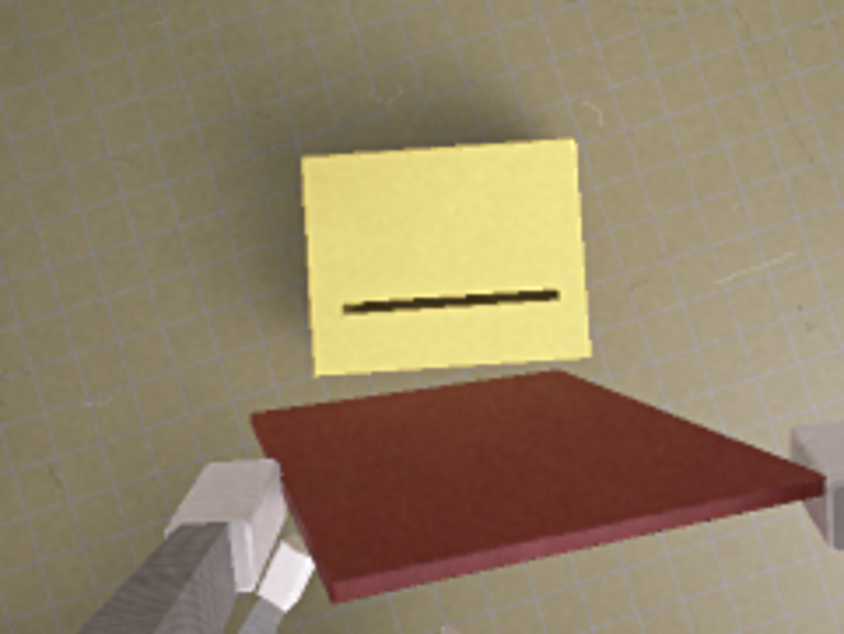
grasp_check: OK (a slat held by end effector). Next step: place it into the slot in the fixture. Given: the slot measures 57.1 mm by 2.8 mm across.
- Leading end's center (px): x=414, y=395
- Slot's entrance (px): x=449, y=301
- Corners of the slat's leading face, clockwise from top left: x=252, y=412, x=557, y=369, x=557, y=380, x=253, y=425
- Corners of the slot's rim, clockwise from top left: x=341, y=303, x=557, y=289, x=558, y=299, x=341, y=314
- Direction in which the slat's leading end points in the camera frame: [-0.36, 0.04, 0.93]
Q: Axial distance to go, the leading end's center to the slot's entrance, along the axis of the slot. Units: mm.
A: Can't tell exactly when looking along the axis: about 63 to 89 mm. A look from the side would settle it.
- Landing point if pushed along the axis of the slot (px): x=447, y=336
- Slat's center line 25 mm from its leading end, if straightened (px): x=395, y=427
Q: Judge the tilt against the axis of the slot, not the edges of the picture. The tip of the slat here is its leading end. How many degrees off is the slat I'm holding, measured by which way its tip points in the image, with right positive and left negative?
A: -21.6°
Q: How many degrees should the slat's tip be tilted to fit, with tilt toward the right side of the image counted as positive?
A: 21.6°
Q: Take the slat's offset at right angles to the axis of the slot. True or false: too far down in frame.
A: True
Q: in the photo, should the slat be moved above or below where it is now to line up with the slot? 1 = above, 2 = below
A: 1
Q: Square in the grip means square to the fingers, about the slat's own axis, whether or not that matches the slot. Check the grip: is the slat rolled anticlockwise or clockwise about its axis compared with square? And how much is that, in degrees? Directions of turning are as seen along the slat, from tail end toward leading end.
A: 0.4 degrees clockwise
